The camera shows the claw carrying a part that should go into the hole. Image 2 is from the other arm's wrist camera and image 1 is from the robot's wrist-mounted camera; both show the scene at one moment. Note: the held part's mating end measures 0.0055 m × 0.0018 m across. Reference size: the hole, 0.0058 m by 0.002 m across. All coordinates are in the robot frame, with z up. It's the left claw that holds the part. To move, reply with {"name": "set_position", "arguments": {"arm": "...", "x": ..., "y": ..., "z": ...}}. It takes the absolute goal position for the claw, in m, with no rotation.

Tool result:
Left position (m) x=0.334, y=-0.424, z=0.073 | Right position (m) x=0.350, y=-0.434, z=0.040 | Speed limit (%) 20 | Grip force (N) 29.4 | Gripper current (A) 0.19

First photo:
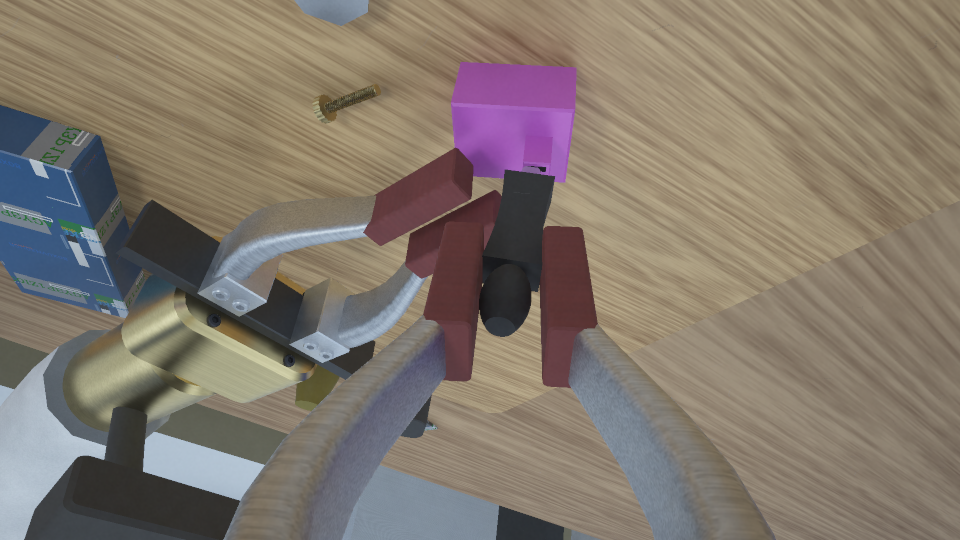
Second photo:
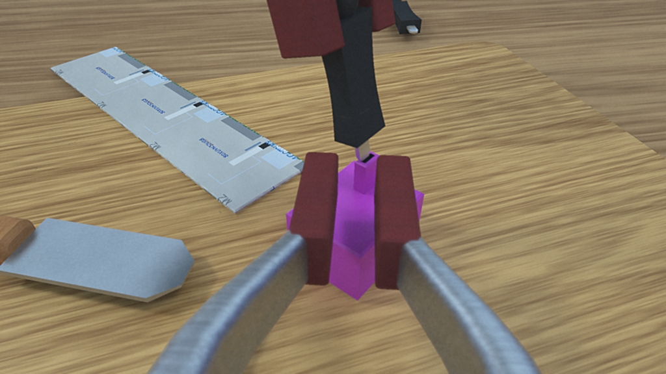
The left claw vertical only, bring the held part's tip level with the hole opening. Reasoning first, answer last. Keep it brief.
Now at x=0.334, y=-0.424, z=0.073
Move by x=0.000, y=0.000, z=-0.001
x: 0.334 + 0.000 = 0.334
y: -0.424 + 0.000 = -0.424
z: 0.073 - 0.001 = 0.072
So: {"name": "set_position", "arguments": {"arm": "left", "x": 0.334, "y": -0.424, "z": 0.072}}
